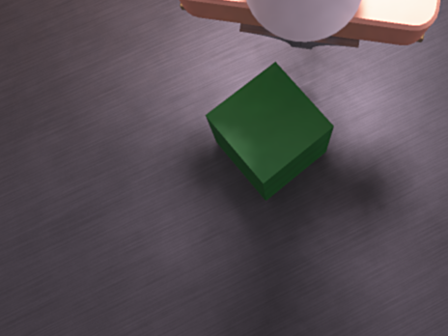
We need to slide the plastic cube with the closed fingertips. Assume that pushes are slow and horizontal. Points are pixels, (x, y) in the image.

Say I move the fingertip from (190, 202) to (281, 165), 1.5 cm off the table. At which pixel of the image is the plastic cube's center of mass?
(270, 134)

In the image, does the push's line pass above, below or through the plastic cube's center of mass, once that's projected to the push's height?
Below it

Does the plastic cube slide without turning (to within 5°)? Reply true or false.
false
